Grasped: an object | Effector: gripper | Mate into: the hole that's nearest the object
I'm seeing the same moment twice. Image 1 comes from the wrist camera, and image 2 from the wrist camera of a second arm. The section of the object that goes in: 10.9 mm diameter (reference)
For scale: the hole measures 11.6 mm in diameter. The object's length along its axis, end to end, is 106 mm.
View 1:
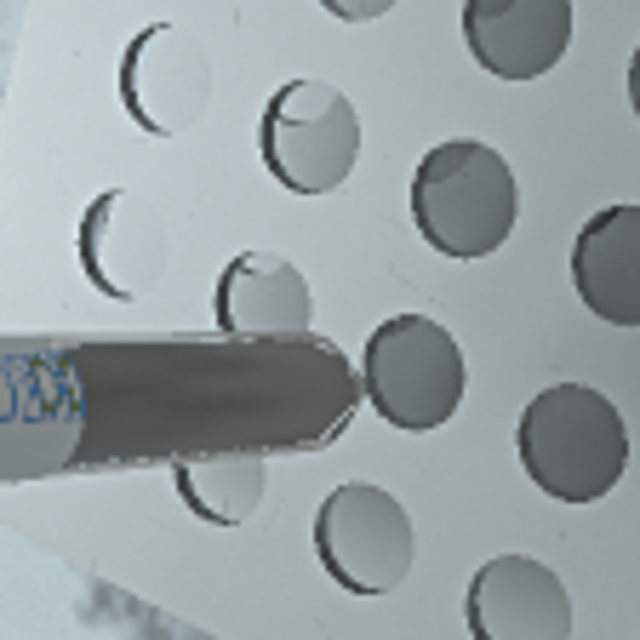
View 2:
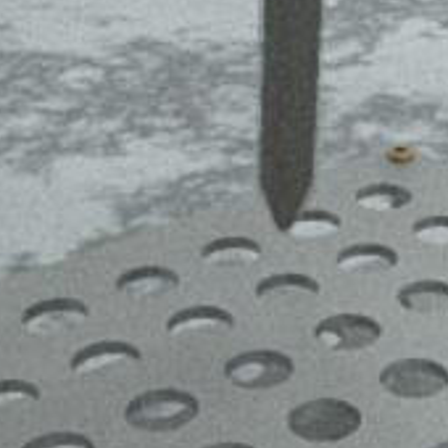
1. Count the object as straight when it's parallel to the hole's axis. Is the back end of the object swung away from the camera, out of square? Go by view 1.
No

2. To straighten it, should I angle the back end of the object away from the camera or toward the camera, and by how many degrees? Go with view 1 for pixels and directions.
Away from the camera, 3.3 degrees

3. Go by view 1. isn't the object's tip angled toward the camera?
no

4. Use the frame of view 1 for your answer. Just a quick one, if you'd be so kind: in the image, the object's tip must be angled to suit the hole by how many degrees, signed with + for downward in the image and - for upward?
-5.7°
